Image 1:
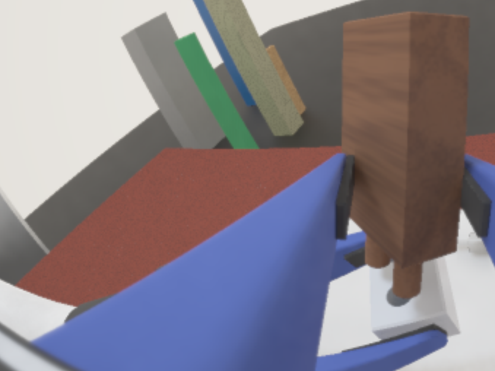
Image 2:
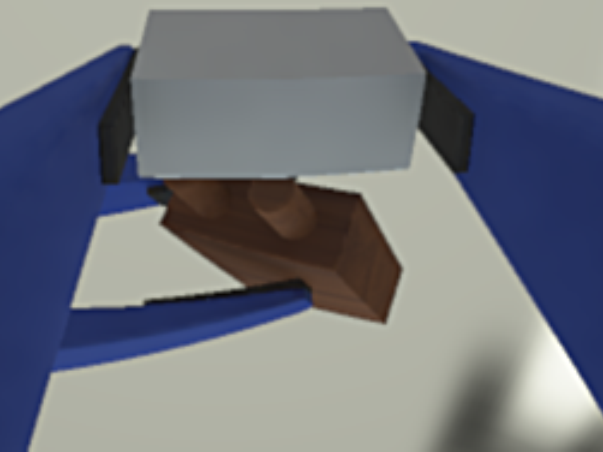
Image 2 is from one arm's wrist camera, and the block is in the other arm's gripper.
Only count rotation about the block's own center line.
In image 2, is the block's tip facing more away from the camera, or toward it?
Toward

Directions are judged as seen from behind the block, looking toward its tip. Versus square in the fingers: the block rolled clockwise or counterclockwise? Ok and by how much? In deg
25.9 degrees counterclockwise

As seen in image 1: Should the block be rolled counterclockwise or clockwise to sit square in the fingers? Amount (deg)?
25.9 degrees clockwise
